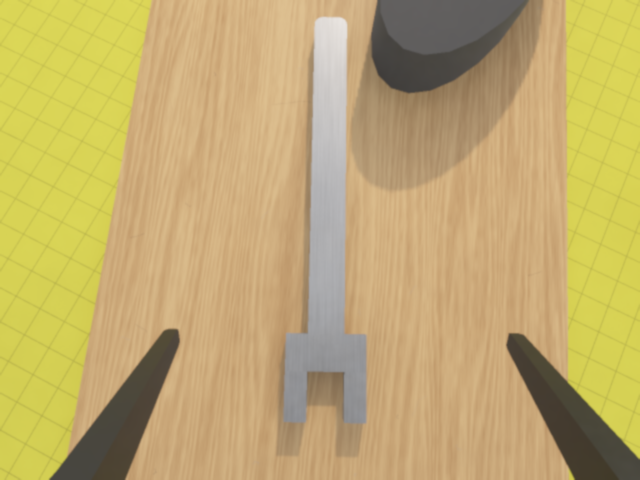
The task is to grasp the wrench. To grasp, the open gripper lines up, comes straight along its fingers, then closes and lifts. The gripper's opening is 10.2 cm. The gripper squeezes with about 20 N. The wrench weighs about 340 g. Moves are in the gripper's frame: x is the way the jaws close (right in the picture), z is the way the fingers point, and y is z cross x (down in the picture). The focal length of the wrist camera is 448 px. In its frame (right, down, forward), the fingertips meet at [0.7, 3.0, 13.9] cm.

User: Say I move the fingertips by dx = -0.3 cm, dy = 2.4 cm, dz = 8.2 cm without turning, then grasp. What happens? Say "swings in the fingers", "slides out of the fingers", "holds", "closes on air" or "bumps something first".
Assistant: holds

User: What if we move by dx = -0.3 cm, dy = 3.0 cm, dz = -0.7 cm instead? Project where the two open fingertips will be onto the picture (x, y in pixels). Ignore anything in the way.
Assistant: [172, 425] and [488, 429]

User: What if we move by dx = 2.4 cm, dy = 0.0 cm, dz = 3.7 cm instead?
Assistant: [270, 277] and [533, 280]
